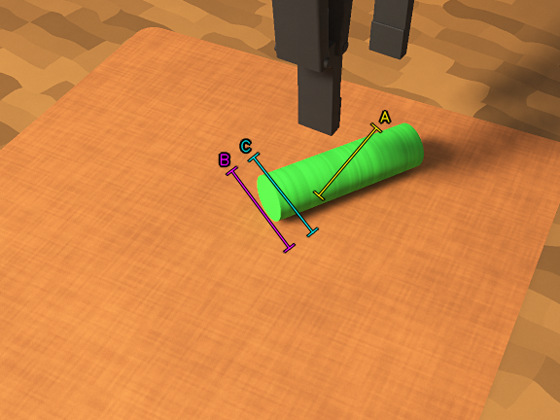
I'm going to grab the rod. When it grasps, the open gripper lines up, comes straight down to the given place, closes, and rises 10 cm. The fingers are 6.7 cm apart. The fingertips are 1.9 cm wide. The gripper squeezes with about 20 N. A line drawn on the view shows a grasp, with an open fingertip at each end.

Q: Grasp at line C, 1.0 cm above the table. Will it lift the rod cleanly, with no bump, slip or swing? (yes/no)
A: yes
